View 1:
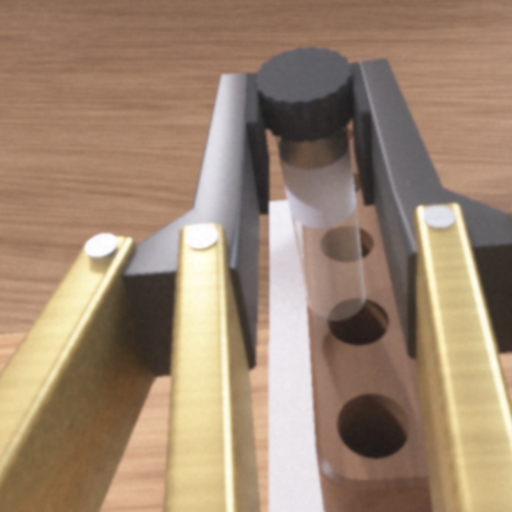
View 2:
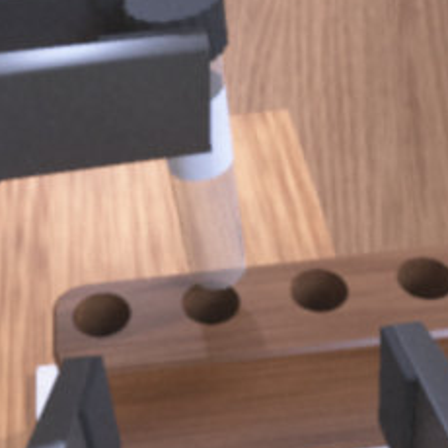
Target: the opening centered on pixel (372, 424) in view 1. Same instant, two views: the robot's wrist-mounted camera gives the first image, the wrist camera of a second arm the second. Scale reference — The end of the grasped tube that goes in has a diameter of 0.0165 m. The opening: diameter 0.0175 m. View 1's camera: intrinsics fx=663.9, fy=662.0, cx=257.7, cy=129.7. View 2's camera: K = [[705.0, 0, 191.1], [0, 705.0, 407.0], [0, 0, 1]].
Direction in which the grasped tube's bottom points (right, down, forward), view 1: [0.16, 0.77, 0.62]
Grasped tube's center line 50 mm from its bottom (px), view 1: [316, 168]
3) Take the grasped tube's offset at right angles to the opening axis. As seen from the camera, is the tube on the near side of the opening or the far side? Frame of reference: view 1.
far
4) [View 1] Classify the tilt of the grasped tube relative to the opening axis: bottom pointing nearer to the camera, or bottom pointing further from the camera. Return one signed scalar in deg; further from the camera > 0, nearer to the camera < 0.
6
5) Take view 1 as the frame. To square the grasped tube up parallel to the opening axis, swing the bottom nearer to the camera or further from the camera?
Nearer
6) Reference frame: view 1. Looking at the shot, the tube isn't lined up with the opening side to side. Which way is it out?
Left
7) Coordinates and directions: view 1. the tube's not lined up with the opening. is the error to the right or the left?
to the left
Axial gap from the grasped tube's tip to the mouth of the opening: 6.9 mm
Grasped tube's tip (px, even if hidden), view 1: [336, 297]
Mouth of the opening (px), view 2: [101, 314]
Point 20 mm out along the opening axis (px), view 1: [370, 371]
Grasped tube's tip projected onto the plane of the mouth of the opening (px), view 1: [337, 314]
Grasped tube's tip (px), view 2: [217, 271]
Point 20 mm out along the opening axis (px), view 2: [91, 265]
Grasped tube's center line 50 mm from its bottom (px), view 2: [192, 116]
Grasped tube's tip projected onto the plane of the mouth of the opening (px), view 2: [218, 287]
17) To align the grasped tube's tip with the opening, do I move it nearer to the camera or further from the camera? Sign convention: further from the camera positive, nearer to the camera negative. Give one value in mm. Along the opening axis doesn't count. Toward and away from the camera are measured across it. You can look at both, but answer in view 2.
-5.9
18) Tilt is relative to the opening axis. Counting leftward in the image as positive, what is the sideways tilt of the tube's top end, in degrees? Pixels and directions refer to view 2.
6°
